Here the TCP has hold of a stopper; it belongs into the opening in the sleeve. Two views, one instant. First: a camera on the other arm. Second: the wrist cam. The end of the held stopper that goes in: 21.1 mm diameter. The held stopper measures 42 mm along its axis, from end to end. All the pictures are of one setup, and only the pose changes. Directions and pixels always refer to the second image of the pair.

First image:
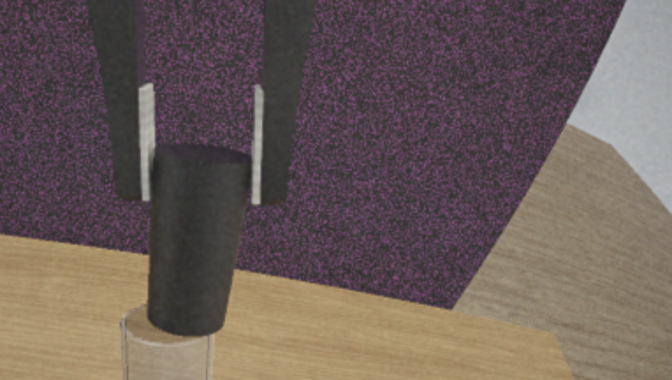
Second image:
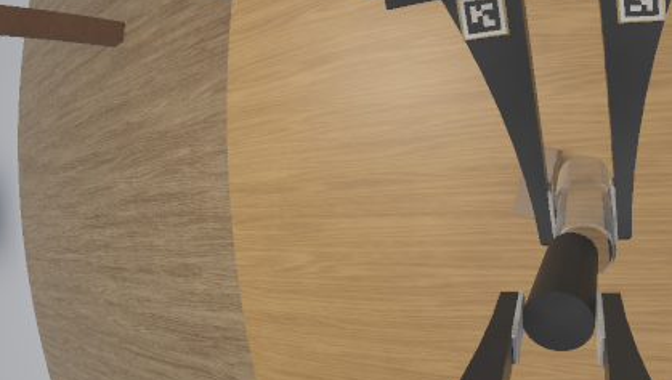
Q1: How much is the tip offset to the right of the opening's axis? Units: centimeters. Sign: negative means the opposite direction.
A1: -0.45

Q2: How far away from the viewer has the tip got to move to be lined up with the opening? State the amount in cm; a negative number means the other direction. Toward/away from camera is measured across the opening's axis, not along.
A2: -0.11

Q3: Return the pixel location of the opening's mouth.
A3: (584, 252)

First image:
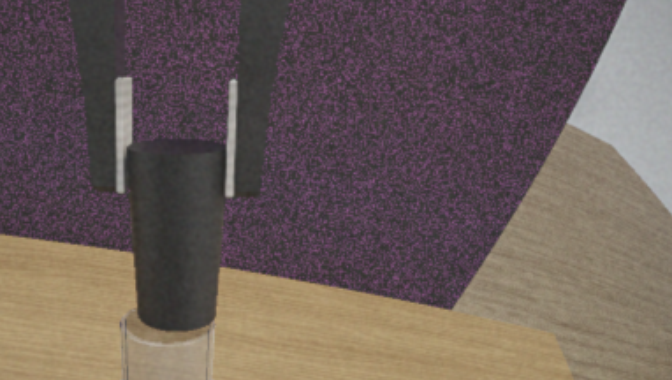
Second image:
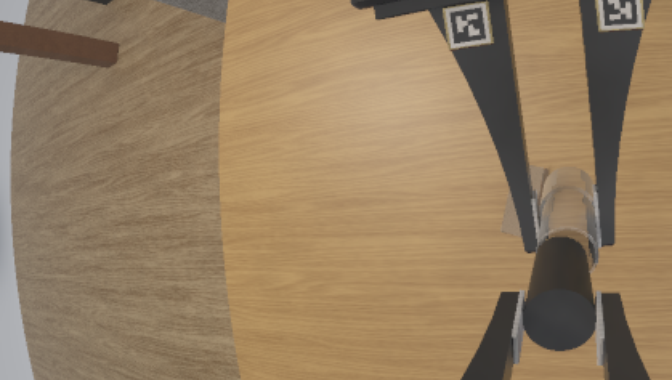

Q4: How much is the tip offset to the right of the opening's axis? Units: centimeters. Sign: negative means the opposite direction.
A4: -0.22

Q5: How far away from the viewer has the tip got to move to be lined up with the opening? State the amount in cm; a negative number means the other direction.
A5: -0.07

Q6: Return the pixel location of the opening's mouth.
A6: (567, 256)

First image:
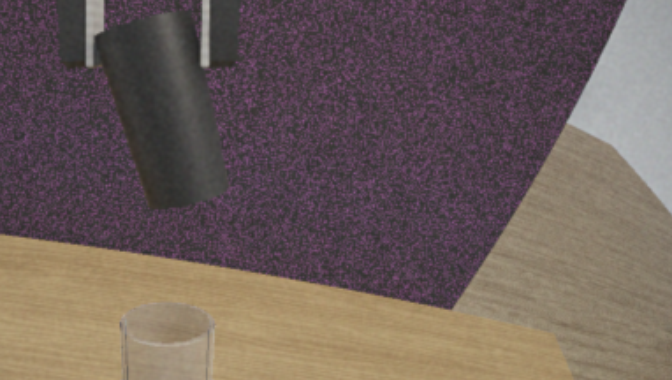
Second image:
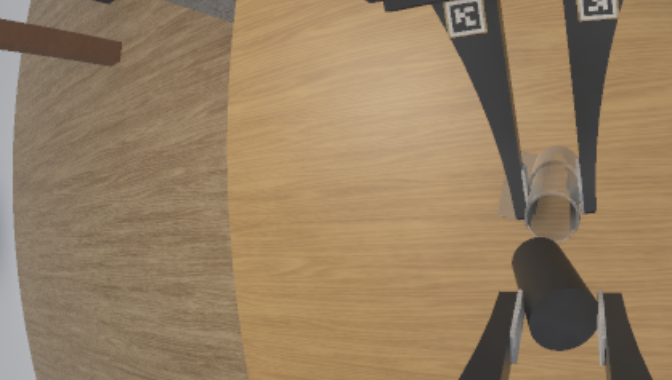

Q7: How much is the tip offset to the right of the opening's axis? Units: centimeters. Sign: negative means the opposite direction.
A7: -0.36

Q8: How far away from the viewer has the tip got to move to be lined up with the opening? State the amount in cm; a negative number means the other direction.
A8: -0.51

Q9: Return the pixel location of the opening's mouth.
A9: (552, 218)

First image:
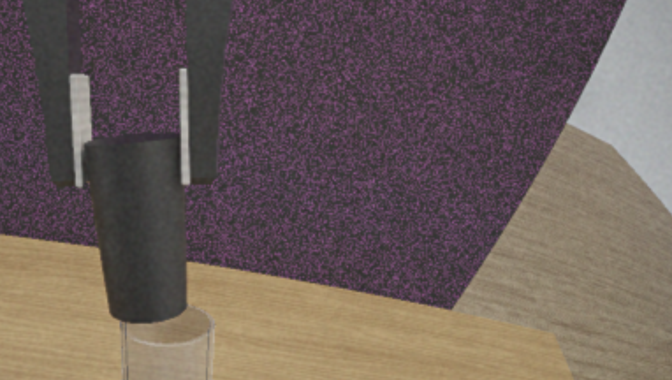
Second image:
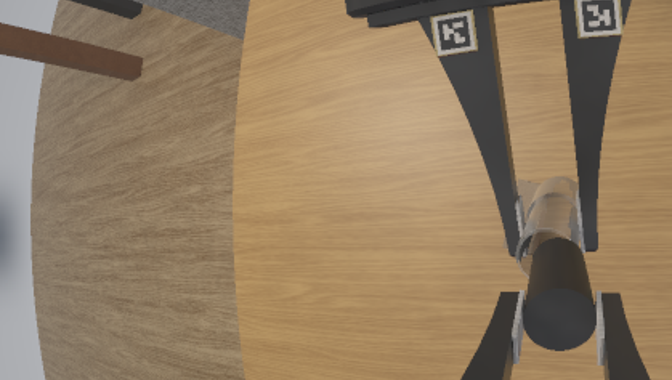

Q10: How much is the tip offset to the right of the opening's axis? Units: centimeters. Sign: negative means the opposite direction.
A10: +0.47

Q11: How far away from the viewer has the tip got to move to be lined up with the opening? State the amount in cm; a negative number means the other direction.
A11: +0.10

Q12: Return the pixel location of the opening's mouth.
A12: (546, 257)

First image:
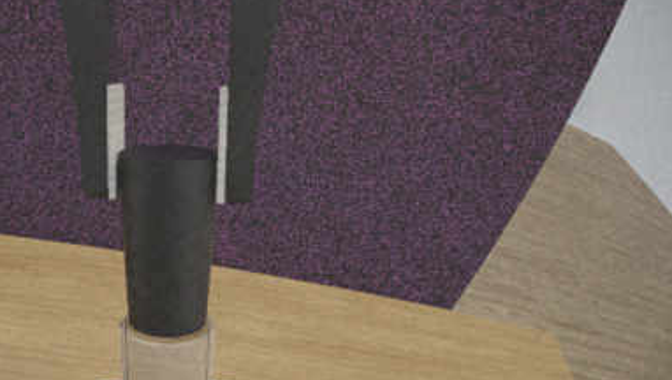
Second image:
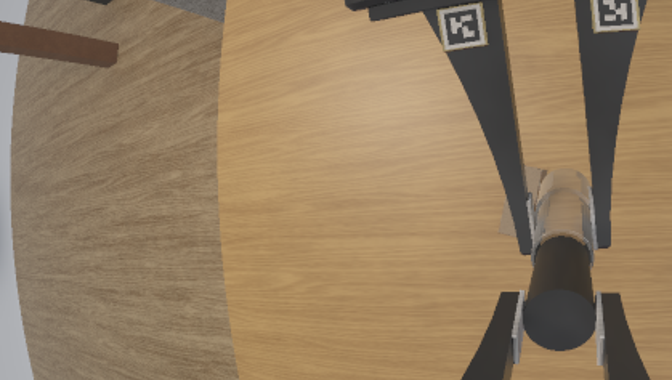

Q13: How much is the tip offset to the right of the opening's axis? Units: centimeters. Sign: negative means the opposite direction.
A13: 0.00

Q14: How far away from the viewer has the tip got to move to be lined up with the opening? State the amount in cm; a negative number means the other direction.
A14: 0.00

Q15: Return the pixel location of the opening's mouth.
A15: (562, 258)

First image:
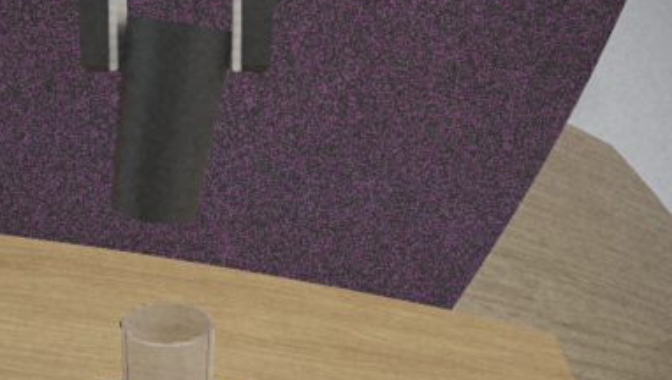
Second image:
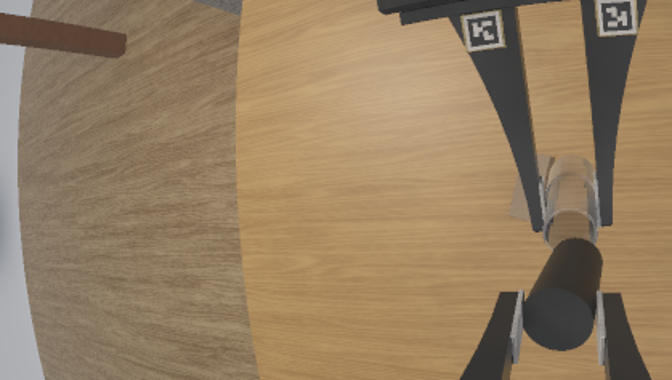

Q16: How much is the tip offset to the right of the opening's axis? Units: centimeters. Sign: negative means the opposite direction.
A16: +0.30

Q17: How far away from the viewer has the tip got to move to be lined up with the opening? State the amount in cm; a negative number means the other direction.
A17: +0.25

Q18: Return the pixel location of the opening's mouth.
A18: (570, 233)
